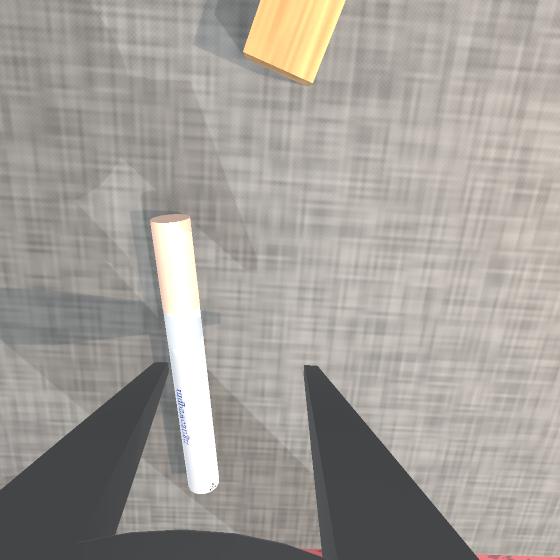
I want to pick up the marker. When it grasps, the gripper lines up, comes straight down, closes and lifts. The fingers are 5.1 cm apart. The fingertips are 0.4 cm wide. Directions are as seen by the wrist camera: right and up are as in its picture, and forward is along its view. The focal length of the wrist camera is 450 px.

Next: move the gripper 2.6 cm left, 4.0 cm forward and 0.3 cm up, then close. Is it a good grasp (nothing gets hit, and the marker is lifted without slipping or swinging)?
Yes
